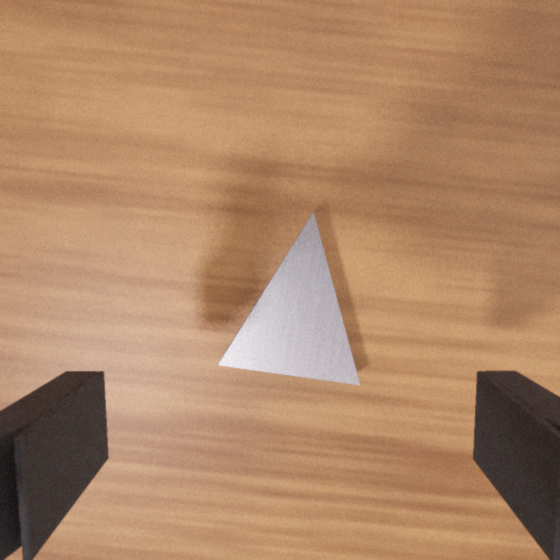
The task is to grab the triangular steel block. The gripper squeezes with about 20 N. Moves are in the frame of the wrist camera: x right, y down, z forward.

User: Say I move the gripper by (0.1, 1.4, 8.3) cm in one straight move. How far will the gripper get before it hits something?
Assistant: About 6.7 cm

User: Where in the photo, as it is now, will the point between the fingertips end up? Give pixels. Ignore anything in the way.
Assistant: (287, 394)

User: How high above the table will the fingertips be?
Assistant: -1.8 cm

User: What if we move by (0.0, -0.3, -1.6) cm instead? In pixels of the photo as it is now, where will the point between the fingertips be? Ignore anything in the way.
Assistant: (290, 421)

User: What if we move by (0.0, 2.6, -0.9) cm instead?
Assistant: (290, 536)

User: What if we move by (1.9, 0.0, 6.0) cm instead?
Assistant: (335, 371)

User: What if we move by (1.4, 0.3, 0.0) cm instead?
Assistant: (345, 426)

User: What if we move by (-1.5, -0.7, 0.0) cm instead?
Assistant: (229, 388)
